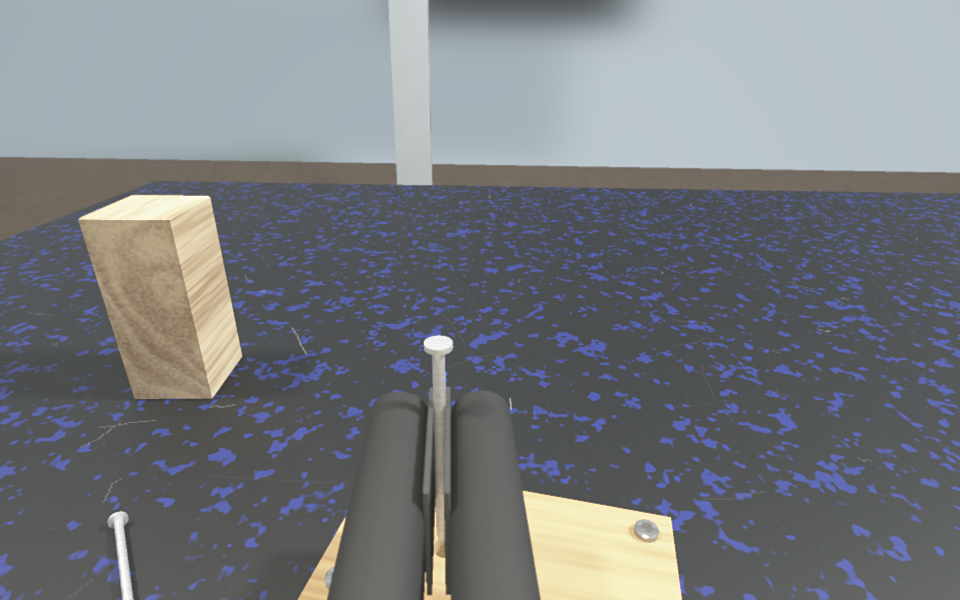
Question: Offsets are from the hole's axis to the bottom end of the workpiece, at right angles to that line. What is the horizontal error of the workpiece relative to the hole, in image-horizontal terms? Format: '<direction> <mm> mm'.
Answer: left 0.6 mm
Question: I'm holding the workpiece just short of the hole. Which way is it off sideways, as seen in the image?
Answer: Left.
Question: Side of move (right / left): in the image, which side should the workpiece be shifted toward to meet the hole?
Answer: Right
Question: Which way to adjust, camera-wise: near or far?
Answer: Far.
